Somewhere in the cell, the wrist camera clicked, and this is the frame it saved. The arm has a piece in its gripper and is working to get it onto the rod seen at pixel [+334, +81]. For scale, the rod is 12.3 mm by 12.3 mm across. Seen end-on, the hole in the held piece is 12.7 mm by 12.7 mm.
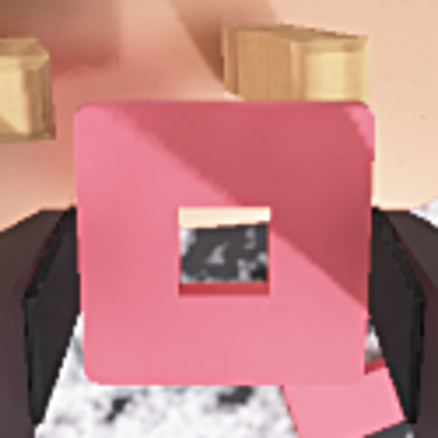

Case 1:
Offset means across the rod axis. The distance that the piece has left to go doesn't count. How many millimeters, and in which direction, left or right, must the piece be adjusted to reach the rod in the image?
19.6 mm, right
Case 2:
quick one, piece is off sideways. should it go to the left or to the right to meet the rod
to the right
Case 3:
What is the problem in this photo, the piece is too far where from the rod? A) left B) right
A
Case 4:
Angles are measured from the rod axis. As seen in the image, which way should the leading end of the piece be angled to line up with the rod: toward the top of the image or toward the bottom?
bottom
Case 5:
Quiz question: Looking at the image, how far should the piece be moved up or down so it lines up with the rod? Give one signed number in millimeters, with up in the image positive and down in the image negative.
+21.0 mm
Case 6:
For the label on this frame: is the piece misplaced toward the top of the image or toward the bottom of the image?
Bottom
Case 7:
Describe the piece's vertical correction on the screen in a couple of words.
Move it up
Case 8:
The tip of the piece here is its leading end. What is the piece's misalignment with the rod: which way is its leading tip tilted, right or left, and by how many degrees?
Right, 12 degrees
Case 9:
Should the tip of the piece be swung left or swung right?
It should be swung left.
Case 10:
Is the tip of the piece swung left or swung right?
It's swung right.
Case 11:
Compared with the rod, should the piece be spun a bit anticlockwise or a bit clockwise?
anticlockwise
